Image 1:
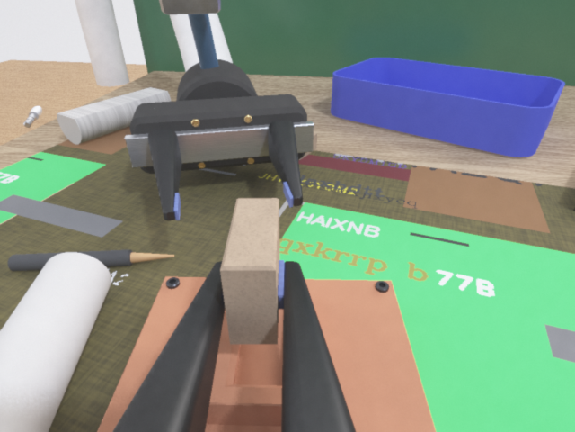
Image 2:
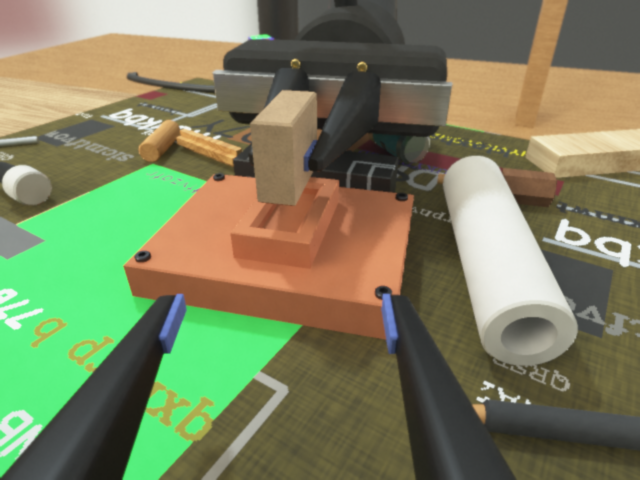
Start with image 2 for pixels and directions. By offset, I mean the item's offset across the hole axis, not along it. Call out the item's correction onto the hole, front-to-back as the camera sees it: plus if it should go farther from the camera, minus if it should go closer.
+4 mm
